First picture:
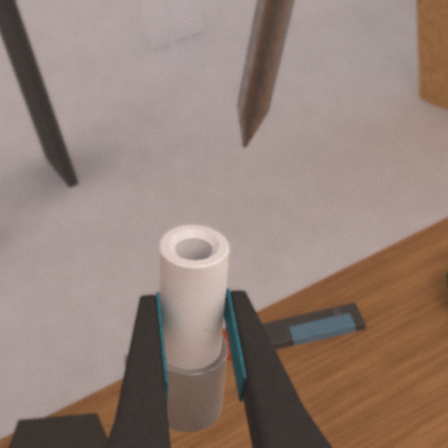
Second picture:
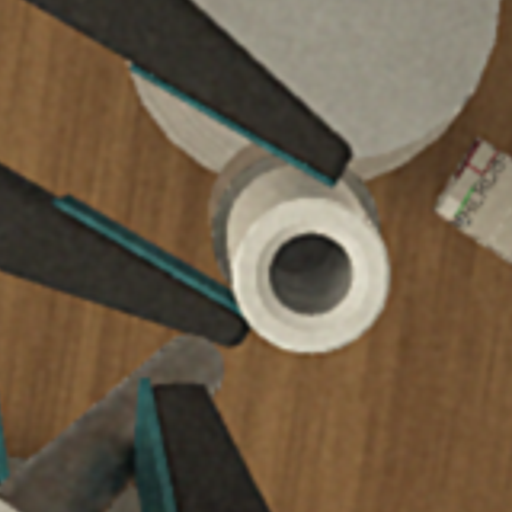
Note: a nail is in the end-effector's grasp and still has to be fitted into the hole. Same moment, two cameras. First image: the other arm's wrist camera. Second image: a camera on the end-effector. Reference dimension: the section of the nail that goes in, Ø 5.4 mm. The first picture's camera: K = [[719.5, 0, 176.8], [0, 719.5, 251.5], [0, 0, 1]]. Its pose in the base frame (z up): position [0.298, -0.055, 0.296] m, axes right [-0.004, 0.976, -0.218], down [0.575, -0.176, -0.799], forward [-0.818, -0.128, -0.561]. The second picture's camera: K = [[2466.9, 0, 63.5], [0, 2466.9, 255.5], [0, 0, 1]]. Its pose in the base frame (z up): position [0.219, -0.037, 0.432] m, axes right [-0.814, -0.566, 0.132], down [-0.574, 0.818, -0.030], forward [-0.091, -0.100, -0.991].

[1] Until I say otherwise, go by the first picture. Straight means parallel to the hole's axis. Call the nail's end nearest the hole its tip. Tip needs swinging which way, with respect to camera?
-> Toward the camera.
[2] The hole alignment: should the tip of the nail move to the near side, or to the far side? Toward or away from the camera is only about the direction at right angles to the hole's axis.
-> Far side
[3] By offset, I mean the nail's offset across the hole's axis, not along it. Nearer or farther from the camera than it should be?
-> nearer
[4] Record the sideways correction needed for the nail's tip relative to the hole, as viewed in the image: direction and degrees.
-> Right, 5°
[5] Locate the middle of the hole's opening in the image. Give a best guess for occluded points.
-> [194, 244]
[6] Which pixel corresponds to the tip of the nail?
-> [244, 146]
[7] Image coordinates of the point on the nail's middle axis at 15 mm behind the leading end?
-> [261, 69]
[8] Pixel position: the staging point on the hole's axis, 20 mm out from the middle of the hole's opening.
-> [197, 156]
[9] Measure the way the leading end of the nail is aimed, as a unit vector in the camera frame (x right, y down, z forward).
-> [-0.10, 0.68, 0.72]
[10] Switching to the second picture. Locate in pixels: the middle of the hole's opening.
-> [311, 276]
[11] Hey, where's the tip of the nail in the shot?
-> [206, 353]
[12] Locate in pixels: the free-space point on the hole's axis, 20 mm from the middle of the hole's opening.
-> [325, 312]
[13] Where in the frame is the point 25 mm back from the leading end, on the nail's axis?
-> [150, 407]
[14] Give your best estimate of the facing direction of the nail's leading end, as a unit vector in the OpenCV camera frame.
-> [0.21, -0.11, 0.97]
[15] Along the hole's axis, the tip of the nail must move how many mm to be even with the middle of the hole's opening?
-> 26.1 mm
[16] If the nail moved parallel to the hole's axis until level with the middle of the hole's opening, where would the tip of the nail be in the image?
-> [203, 301]
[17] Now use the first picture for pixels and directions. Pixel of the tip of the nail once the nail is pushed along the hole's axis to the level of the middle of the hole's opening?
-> [234, 265]
